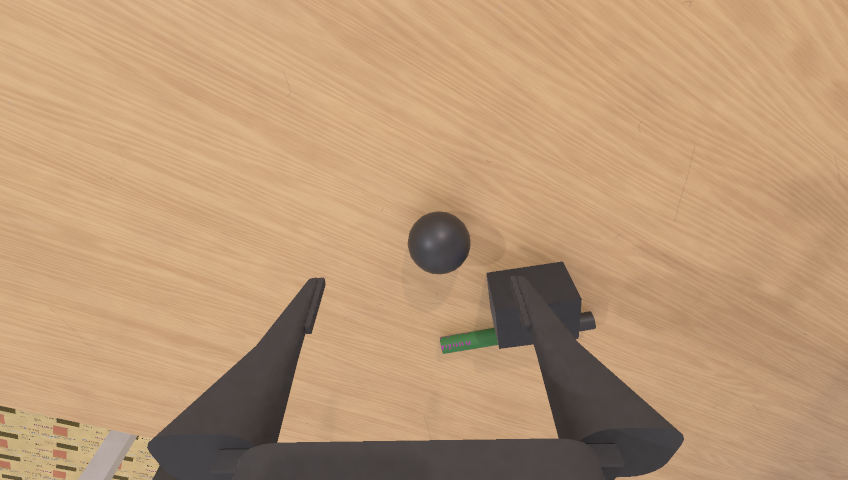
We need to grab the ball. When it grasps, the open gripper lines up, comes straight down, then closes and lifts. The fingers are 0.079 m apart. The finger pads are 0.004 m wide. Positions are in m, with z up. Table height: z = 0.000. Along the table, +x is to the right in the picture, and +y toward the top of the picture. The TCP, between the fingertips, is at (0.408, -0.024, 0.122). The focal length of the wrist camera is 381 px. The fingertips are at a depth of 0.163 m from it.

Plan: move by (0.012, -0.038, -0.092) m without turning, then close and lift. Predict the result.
It slips out as the fingers close.

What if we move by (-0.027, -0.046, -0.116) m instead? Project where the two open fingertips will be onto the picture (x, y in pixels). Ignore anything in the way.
(328, 223) and (434, 223)

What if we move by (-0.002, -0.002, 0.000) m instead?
(322, 283) and (505, 282)

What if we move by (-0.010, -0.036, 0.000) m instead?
(316, 337) and (480, 335)

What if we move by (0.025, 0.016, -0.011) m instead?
(383, 234) and (567, 232)
